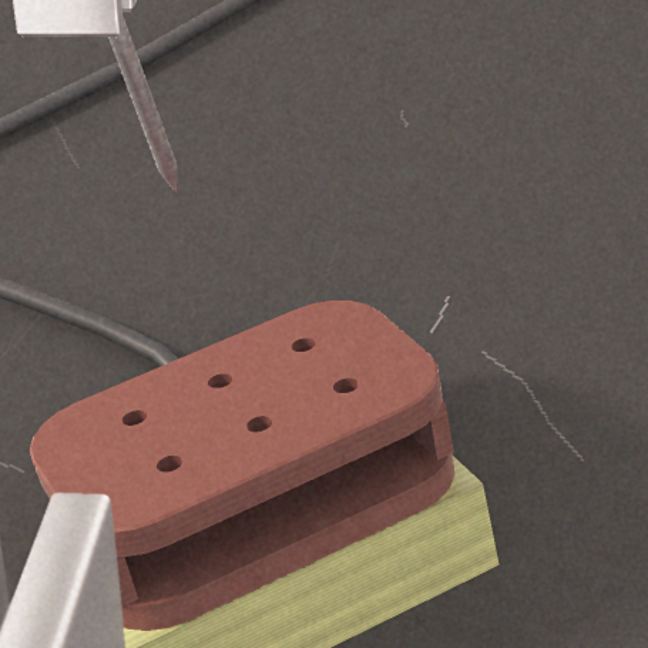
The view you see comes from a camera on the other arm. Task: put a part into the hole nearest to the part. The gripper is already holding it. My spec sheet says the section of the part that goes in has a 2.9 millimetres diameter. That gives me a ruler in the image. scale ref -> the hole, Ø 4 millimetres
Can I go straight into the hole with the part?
No. Tilt the part's rear end 5° right and 10° farther from the camera, pivoting on its leading end. Shift the part 0.9 mm left and 1.1 mm closer to the camera. Then slide it straight in.
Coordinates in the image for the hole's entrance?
(220, 380)
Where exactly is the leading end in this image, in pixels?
(176, 191)
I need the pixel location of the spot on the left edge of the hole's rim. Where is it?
(207, 384)
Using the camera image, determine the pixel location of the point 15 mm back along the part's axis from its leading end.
(146, 109)
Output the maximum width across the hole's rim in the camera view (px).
25
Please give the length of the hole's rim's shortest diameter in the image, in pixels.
14
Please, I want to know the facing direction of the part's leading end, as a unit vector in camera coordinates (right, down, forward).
[0.23, 0.66, 0.71]
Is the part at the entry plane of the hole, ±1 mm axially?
no
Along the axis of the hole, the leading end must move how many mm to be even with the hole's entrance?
33.4 mm
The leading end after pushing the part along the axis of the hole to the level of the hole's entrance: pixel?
(224, 375)
